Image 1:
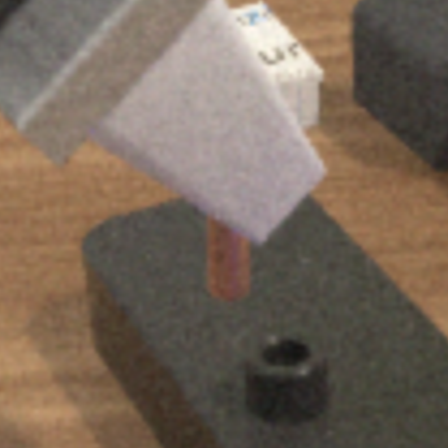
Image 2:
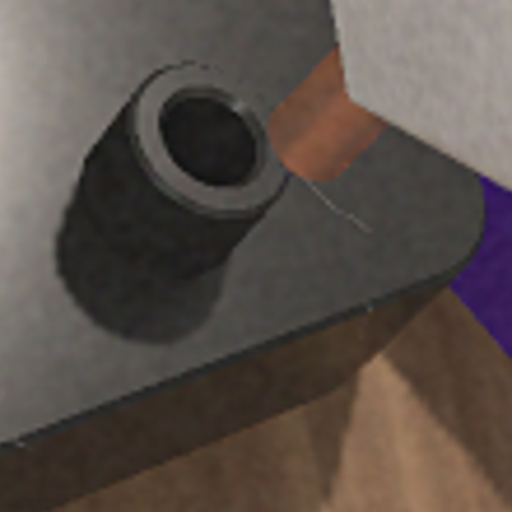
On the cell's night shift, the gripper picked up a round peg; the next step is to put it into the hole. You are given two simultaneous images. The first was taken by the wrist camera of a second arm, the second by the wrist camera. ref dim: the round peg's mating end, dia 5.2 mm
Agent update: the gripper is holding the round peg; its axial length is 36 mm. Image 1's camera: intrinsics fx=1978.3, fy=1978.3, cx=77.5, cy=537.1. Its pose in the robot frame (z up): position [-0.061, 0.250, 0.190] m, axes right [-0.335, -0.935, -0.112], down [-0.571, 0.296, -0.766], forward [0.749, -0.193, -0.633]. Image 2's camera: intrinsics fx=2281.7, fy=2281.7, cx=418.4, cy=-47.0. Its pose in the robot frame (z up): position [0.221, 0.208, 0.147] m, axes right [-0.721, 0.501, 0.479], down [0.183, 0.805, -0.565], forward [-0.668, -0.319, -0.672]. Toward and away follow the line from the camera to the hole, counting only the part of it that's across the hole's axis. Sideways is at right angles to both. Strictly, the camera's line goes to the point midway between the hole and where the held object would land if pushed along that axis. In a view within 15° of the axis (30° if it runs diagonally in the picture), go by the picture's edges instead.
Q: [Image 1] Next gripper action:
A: Tilt the round peg's back end 3 degrees left and 7 degrees away from the camera, pivoting on its leading end. Shift the round peg 6.7 mm right. Then push it straight in.
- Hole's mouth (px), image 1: (284, 350)
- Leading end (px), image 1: (229, 292)
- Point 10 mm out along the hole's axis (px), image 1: (281, 286)
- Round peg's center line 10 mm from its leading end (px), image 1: (229, 229)
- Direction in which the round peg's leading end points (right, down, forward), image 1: [0.06, 0.69, 0.72]
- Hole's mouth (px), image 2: (213, 136)
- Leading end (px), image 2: (300, 150)
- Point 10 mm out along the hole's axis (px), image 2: (285, 48)
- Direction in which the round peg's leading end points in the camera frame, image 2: [-0.56, 0.59, 0.58]
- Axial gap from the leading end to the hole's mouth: 9.7 mm
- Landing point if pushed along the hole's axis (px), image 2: (227, 232)
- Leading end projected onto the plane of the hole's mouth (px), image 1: (234, 353)
